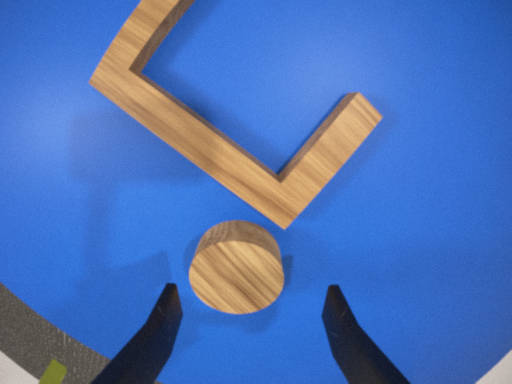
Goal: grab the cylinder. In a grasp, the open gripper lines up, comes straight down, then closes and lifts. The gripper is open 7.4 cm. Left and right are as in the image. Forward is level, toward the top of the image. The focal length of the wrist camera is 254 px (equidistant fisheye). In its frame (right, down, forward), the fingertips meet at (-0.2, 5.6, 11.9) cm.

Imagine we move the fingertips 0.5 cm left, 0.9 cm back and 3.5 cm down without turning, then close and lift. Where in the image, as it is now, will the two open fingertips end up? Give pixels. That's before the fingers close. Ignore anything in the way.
(186, 274) and (302, 276)

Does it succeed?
Yes.
